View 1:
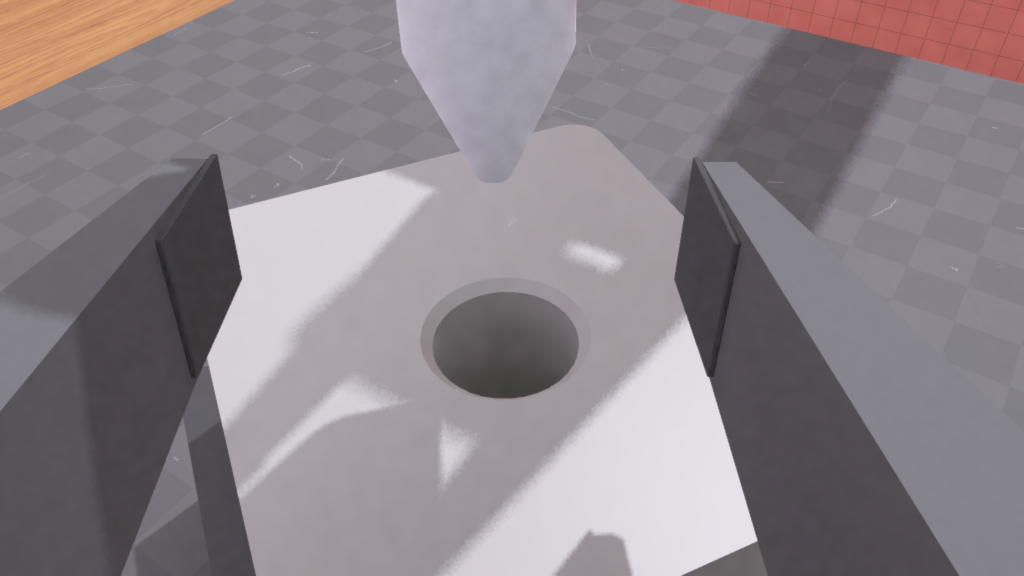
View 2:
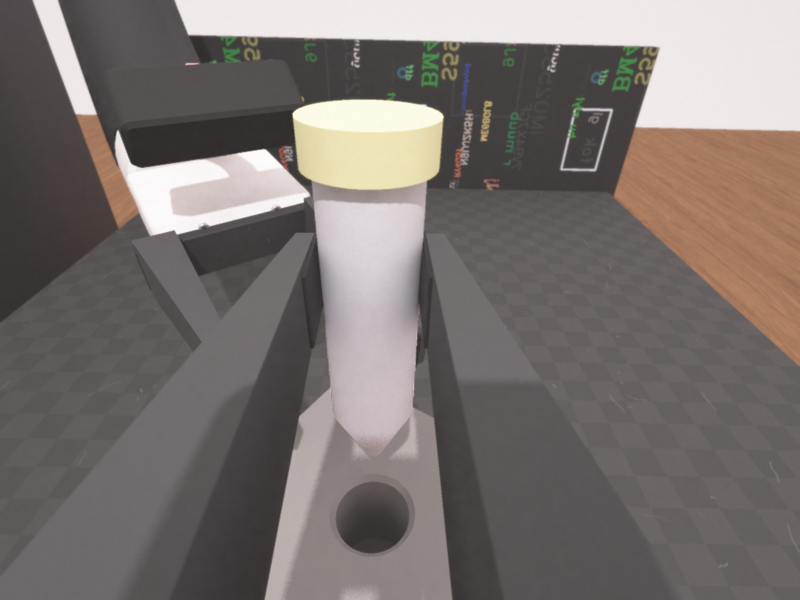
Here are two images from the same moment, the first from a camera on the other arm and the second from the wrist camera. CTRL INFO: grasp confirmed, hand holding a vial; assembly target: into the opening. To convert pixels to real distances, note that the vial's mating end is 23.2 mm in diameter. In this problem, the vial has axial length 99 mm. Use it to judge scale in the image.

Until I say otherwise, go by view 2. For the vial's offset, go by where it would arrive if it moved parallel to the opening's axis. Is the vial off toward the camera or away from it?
away

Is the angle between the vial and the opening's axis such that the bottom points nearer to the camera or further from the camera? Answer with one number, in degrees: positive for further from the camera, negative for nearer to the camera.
0

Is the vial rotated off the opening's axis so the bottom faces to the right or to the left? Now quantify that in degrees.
0°
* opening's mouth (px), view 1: (505, 334)
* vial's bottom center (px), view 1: (493, 172)
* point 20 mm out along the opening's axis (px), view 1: (502, 249)
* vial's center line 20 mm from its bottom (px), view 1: (488, 48)
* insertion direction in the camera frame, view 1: [0.01, 0.74, 0.68]
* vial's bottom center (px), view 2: (373, 448)
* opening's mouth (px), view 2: (372, 512)
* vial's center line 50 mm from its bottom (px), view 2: (371, 322)
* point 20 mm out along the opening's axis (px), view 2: (371, 479)
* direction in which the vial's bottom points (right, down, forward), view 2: [-0.03, 0.82, 0.56]
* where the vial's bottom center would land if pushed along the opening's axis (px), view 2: (374, 510)
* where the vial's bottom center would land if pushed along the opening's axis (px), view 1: (499, 335)

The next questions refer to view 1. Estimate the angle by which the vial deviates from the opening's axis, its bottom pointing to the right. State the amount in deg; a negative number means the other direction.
0

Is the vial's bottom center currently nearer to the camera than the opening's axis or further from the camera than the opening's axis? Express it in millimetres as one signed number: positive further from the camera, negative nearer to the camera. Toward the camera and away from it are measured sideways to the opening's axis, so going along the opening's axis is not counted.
-0.2
